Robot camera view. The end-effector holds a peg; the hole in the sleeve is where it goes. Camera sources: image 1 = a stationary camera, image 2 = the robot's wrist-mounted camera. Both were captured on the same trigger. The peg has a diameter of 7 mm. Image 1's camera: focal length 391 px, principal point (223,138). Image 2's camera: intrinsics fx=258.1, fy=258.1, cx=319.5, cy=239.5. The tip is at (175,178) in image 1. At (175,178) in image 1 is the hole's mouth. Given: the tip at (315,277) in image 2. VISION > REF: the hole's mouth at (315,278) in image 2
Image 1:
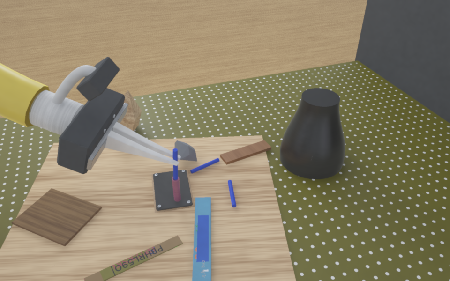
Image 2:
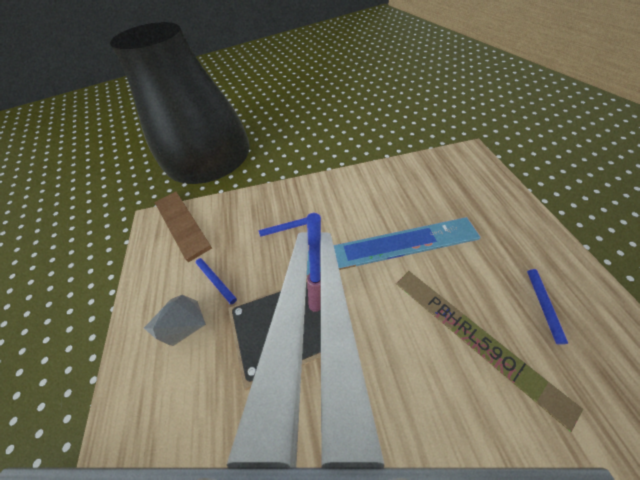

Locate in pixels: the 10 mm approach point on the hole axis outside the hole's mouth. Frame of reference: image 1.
(175,173)
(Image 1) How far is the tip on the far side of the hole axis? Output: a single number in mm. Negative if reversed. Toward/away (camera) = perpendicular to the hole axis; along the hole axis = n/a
-0.1
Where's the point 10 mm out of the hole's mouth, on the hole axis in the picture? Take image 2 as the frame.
(315,270)
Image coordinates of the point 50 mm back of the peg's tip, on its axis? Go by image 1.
(175,154)
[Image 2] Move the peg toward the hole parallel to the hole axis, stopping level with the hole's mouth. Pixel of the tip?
(315,277)
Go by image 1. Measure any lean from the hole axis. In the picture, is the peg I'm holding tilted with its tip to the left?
Yes
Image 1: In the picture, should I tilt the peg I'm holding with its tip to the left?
No
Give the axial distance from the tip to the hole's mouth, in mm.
0.3 mm
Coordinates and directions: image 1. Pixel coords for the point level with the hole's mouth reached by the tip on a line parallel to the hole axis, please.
(175,178)
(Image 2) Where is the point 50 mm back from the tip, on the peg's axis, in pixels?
(314,228)
